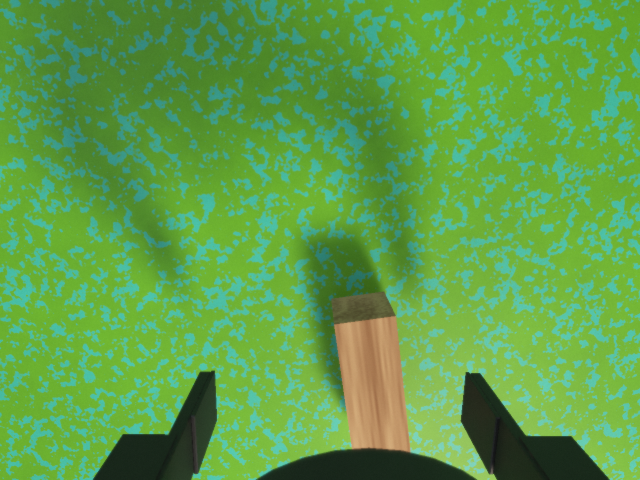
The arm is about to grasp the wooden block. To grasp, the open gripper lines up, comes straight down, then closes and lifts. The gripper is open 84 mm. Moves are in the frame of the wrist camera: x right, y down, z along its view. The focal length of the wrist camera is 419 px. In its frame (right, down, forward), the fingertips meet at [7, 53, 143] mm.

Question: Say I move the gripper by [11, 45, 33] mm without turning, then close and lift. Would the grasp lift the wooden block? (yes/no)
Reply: no

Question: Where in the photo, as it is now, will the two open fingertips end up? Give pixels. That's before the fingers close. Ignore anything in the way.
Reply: [260, 473] and [461, 473]
